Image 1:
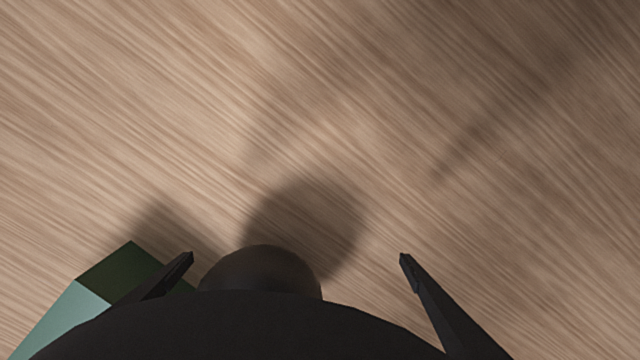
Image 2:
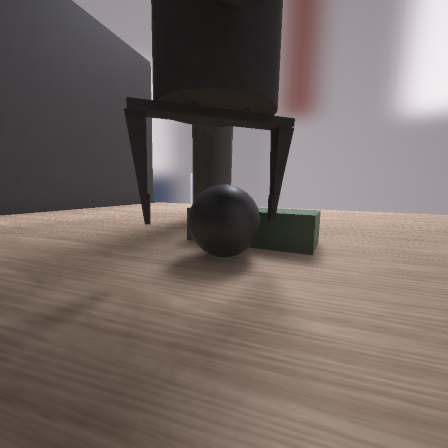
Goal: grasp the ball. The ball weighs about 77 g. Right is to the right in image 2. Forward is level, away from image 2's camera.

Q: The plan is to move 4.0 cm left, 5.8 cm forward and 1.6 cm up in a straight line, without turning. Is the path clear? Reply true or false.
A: false
